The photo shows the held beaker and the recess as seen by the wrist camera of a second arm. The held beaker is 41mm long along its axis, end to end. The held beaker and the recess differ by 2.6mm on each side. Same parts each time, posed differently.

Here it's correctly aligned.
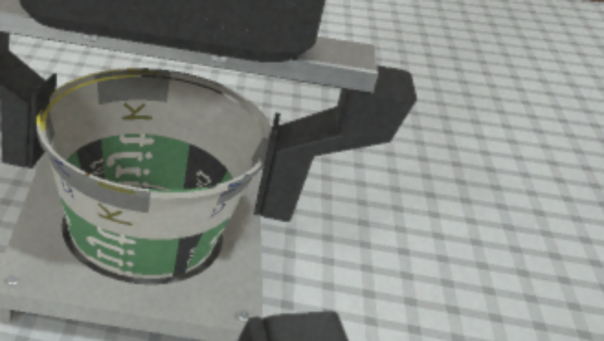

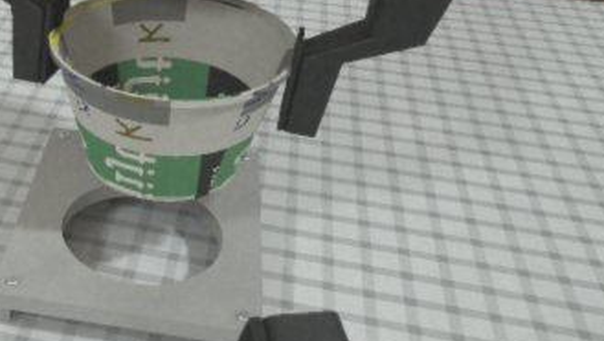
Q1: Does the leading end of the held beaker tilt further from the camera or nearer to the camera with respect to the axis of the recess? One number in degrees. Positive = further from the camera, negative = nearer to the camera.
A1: 2
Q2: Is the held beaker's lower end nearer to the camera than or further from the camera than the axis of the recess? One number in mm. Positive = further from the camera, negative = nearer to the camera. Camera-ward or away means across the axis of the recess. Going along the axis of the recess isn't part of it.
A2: 6.8
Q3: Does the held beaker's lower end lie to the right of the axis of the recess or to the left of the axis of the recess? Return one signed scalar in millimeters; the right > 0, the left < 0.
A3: 3.4
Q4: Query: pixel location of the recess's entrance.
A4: (141, 229)
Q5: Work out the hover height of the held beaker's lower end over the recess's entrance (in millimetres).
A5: 25.7

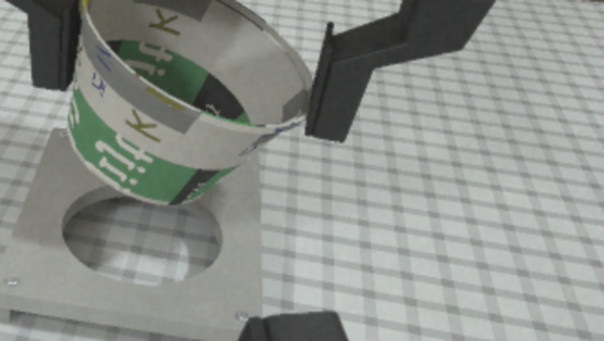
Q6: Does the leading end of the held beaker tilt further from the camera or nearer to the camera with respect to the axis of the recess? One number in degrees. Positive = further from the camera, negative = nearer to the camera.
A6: 4
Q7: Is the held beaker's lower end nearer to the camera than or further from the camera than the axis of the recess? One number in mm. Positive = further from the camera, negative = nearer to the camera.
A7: 0.4
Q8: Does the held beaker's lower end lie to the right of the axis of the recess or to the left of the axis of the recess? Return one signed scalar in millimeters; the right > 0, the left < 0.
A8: -3.4
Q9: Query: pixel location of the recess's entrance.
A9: (141, 229)
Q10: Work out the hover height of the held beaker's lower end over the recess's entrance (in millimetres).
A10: 31.5

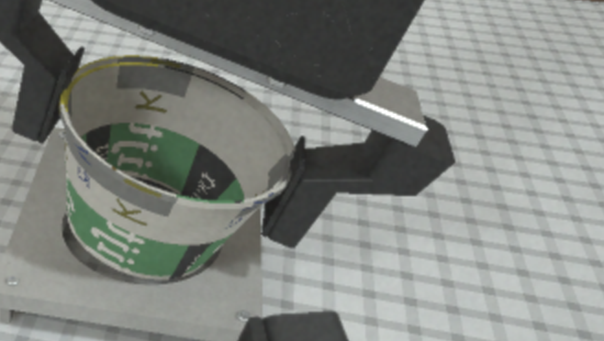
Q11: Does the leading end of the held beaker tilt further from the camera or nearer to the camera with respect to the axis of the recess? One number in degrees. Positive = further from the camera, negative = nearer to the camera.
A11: 2
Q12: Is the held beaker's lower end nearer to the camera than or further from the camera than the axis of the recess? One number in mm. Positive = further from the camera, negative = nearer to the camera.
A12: -4.8
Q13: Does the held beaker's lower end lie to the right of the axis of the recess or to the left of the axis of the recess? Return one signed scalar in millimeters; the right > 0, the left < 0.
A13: -0.9
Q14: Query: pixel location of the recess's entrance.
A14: (141, 229)
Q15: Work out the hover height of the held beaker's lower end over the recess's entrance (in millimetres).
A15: 6.0

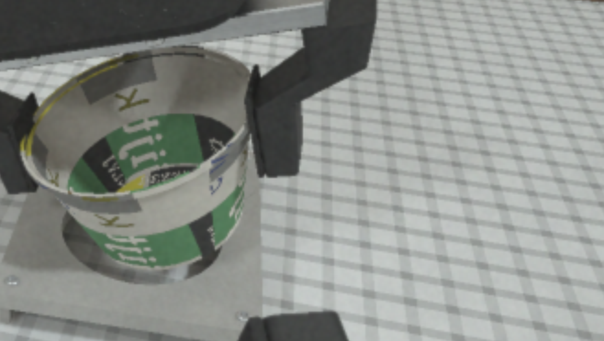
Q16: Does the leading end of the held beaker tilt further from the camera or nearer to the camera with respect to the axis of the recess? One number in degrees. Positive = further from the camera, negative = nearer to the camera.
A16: 7
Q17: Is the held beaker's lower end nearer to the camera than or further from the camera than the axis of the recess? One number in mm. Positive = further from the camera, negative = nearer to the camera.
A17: -1.4
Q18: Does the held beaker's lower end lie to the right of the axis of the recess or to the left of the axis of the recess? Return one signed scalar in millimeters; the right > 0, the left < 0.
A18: 7.7
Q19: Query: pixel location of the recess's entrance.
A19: (141, 229)
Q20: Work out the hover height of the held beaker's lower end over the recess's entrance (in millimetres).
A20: 8.4

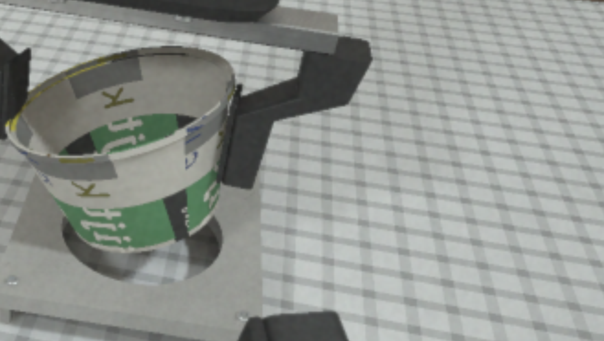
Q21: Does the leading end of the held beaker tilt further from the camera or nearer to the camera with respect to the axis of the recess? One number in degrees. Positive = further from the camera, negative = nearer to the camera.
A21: -3
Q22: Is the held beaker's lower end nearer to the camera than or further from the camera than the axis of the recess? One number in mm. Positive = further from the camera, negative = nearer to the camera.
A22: 2.4
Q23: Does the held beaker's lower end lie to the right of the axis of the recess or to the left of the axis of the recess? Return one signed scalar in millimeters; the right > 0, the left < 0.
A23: 0.4
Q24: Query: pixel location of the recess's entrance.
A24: (141, 229)
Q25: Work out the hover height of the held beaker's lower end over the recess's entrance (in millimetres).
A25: 7.3

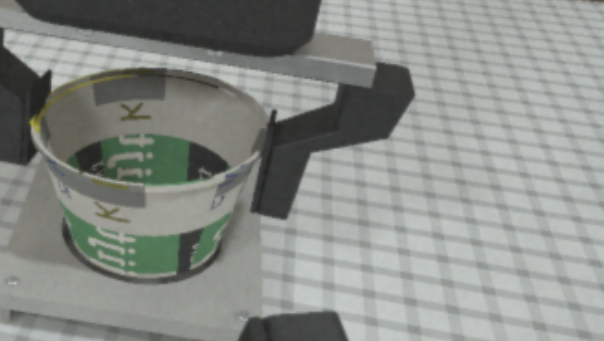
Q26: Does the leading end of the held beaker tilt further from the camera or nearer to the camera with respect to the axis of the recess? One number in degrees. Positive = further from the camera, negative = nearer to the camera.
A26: -1
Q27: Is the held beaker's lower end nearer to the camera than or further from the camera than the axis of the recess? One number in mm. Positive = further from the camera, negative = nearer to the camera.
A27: -2.7
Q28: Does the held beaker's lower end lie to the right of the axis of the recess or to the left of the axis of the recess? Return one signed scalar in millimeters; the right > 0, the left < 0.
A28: 1.0
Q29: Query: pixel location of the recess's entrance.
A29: (141, 229)
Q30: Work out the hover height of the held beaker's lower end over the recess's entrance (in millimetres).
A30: 2.3
